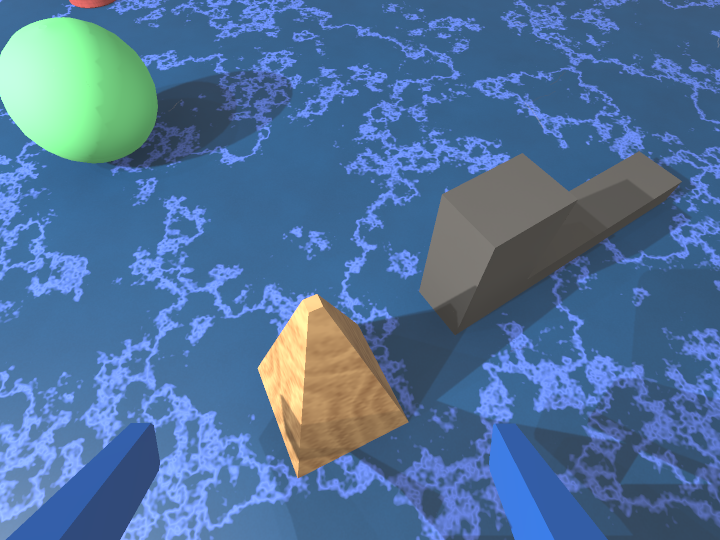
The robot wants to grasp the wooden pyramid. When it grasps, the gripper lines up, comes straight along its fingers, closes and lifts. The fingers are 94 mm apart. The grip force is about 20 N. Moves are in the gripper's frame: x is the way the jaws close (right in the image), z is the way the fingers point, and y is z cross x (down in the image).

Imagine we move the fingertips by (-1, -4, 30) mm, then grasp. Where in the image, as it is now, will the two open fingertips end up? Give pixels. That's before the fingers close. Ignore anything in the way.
(190, 374) and (463, 374)

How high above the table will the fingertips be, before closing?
24 mm

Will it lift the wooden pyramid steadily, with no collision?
Yes.

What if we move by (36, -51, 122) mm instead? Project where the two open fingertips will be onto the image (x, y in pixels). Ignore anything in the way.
(318, 199) and (500, 199)

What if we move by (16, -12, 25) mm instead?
(234, 360) and (520, 361)

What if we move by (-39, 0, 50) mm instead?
(114, 355) and (353, 355)

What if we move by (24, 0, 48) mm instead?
(275, 358) and (517, 358)

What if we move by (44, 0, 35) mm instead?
(323, 376) and (584, 376)

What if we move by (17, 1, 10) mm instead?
(227, 425) and (535, 425)

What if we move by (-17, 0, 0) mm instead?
(96, 443) and (430, 444)
